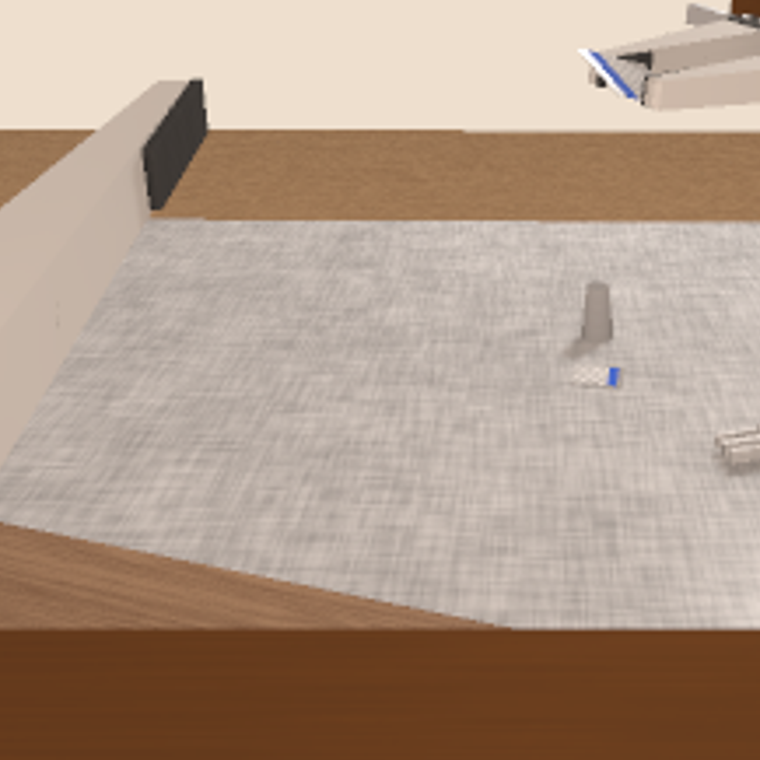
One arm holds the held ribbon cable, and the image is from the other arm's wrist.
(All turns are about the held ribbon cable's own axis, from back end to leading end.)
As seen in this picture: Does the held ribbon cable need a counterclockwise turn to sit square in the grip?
yes
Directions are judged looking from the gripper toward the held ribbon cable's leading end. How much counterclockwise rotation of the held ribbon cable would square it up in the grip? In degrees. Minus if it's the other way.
-23
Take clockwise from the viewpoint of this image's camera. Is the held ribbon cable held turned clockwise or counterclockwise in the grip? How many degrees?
clockwise, 23 degrees
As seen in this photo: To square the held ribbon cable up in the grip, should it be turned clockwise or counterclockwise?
counterclockwise
